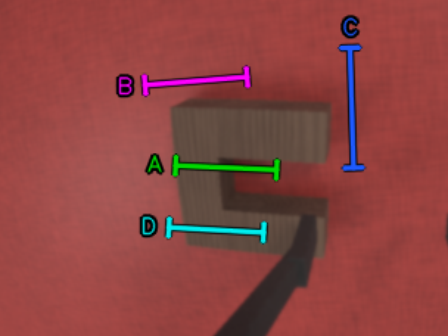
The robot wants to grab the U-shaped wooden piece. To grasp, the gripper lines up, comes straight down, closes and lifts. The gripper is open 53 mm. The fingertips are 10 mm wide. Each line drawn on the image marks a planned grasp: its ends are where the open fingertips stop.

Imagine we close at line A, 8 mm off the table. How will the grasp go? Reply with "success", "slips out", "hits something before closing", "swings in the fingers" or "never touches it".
success
